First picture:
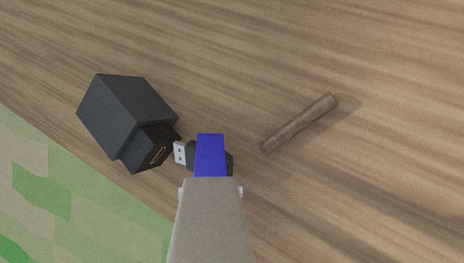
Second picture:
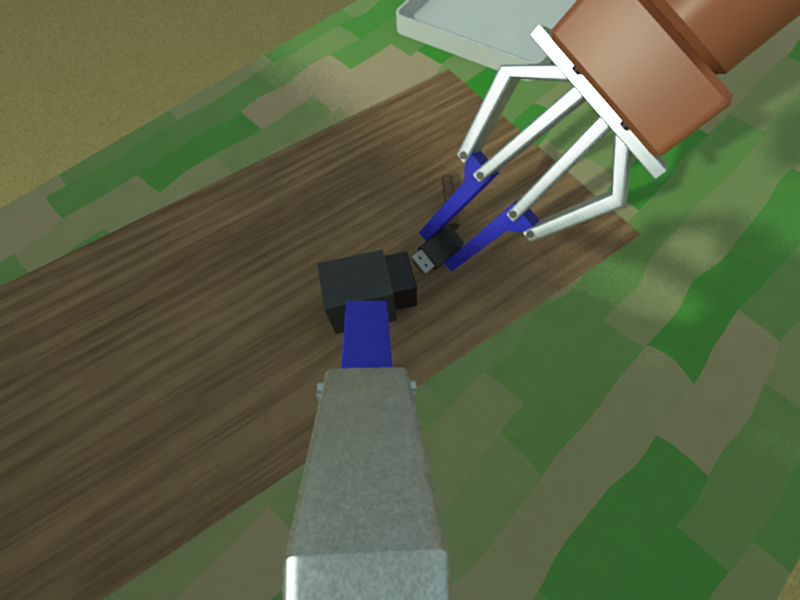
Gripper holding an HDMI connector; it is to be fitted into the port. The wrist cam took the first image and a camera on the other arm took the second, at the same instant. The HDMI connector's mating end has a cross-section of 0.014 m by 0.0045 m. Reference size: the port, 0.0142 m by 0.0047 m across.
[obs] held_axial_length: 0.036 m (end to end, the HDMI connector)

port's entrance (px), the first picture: (158, 155)
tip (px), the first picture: (176, 150)
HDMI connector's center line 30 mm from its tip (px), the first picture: (220, 165)
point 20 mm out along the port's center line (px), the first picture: (179, 179)
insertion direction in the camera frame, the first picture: [-0.67, -0.70, 0.25]
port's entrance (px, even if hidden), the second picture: (412, 277)
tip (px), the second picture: (417, 266)
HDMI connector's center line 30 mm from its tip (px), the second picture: (449, 241)
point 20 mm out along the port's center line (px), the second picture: (442, 270)
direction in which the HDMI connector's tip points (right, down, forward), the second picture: [-0.74, 0.59, -0.32]
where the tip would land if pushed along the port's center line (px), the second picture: (408, 268)
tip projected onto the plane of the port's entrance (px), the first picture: (170, 143)
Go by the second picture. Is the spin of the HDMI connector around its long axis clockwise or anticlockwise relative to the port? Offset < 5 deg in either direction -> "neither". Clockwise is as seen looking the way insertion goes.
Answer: anticlockwise
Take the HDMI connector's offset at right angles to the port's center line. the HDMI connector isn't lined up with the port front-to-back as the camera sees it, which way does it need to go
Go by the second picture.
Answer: forward, toward the camera
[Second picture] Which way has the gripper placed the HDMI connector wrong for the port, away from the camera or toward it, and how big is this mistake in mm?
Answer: Away from the camera, 7.7 mm.
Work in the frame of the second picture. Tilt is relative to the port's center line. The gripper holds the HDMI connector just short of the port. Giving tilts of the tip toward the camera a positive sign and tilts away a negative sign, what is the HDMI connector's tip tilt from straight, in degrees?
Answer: +19°
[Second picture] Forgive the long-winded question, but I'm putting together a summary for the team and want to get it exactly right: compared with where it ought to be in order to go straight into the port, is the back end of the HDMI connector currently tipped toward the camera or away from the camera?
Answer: Away
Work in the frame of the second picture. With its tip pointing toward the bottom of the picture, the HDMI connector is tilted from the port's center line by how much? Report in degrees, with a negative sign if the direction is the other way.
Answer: 24
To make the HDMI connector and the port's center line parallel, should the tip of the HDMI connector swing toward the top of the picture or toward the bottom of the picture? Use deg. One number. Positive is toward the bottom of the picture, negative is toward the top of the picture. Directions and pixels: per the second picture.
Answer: -24
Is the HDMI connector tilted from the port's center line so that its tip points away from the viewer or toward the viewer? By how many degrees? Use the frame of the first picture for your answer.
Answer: away, 17 deg
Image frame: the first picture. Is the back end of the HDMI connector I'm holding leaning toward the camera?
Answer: Yes.
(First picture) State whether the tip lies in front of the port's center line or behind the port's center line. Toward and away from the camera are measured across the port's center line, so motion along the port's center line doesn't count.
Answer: in front
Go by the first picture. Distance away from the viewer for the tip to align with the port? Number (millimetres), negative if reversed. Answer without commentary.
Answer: 2.8
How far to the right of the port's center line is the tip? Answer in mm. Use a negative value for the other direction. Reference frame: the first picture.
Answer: 9.6
